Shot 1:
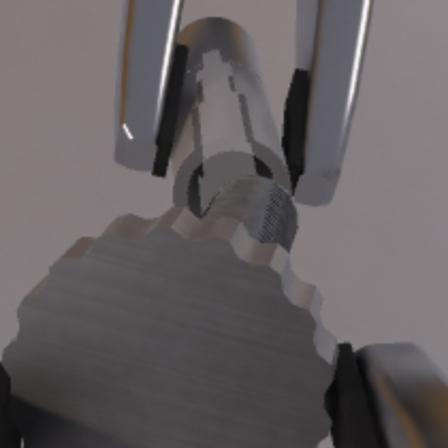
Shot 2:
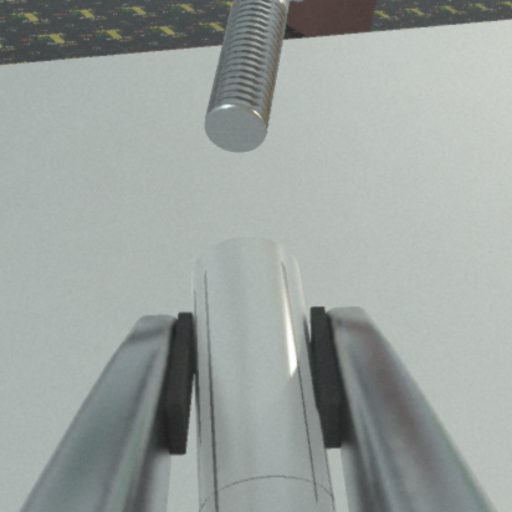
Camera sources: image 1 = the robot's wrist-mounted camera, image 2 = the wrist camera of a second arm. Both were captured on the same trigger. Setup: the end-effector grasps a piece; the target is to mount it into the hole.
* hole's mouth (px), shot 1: (232, 194)
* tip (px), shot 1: (253, 219)
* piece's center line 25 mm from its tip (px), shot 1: (223, 278)
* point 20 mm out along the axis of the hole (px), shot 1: (241, 254)
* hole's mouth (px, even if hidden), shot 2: (245, 276)
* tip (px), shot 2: (235, 130)
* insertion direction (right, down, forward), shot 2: [0.08, 0.73, -0.68]
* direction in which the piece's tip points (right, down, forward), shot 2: [-0.12, 0.80, -0.59]
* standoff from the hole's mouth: 25 mm
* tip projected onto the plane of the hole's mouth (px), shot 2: (245, 243)
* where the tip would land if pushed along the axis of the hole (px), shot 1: (240, 146)
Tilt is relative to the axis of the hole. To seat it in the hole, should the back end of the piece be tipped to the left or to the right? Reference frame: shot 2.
left
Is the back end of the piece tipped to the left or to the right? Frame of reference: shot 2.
right
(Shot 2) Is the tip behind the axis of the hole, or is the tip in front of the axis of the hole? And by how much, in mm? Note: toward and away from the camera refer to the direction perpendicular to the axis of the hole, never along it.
6 mm in front
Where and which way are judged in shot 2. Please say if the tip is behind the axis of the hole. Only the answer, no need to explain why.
no
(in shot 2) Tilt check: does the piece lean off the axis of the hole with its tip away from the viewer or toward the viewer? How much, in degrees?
6 deg away
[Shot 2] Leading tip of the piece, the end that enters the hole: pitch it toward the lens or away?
Toward the lens
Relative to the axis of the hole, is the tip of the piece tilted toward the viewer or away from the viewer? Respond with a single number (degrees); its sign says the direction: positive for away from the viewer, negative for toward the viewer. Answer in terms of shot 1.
10
